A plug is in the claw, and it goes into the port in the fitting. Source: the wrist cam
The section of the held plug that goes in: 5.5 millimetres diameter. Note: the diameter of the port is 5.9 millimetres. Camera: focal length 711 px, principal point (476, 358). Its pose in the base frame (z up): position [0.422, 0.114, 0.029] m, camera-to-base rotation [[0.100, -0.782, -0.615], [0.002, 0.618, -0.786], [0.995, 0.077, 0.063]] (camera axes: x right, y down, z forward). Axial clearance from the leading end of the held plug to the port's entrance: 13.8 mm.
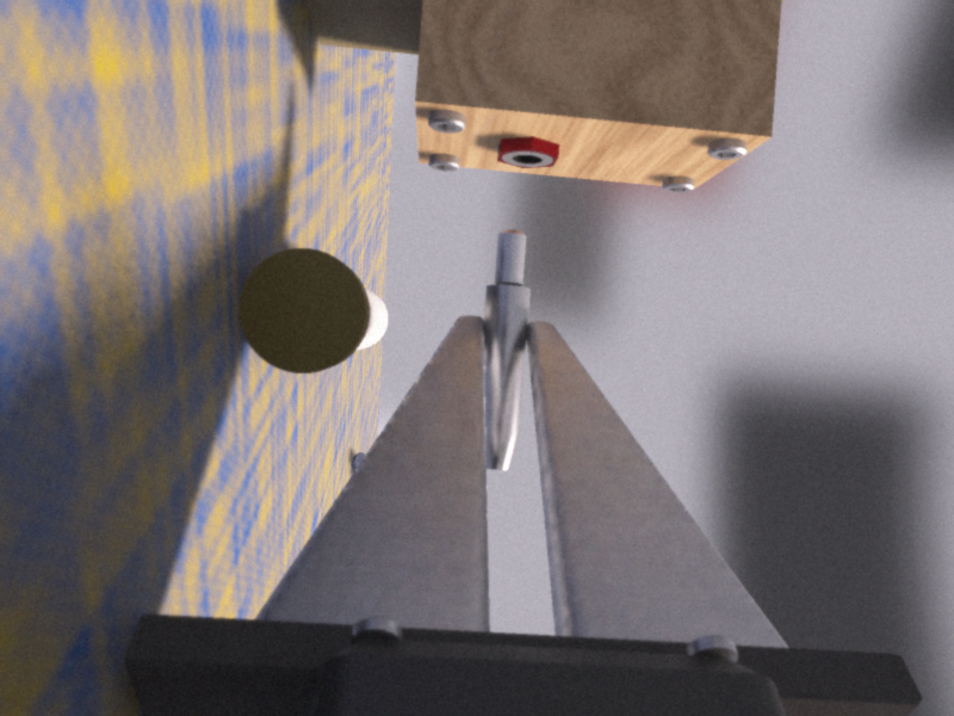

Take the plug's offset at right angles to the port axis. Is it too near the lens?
No
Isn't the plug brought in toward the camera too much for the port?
No
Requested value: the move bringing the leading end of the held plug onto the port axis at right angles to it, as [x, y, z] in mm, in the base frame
[1.1, 1.4, 1.6]
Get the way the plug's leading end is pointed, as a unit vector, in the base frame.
[0.78, -0.63, 0.00]
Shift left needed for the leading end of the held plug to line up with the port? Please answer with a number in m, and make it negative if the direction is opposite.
-0.002
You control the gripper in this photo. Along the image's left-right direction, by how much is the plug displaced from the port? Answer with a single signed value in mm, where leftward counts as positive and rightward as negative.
+2 mm
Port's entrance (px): (527, 159)
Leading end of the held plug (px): (512, 231)
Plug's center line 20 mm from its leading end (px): (504, 333)
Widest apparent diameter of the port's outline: 30 px
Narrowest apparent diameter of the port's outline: 9 px
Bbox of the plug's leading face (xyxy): [502, 229, 522, 233]
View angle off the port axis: 73°
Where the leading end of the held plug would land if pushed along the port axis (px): (517, 161)
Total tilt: 0°
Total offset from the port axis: 0.002 m
